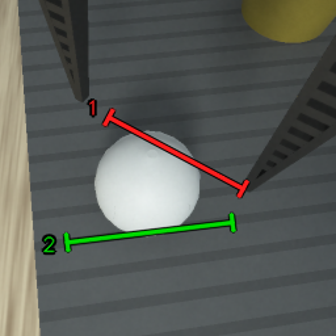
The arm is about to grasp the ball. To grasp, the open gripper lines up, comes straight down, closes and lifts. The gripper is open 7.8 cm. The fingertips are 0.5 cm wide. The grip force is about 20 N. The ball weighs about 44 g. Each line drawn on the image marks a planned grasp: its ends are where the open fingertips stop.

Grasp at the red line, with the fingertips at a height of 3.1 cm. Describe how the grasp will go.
It slips out as the fingers close.
